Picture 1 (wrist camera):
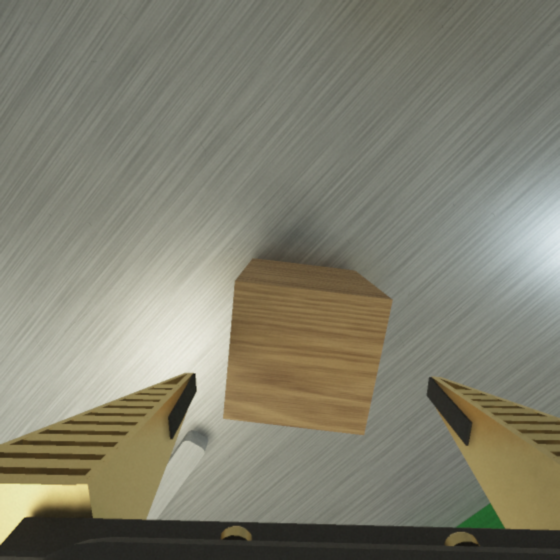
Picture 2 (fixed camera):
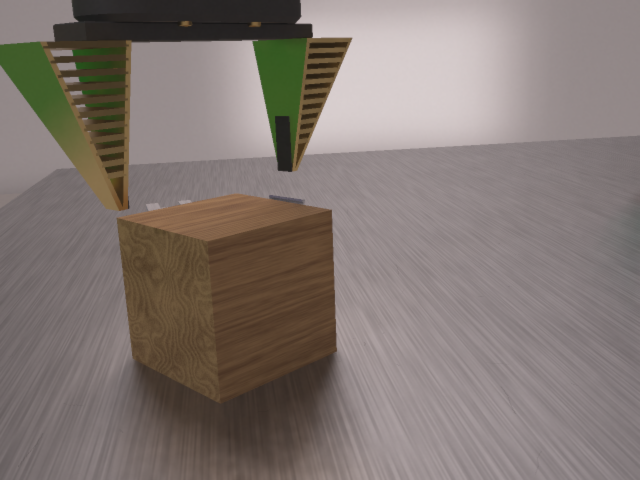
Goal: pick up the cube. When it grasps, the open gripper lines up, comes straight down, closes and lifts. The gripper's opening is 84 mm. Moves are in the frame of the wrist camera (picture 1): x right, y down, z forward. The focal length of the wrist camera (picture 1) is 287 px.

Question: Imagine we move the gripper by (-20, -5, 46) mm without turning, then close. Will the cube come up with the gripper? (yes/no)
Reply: no

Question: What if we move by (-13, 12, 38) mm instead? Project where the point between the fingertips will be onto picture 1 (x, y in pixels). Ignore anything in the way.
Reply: (277, 380)
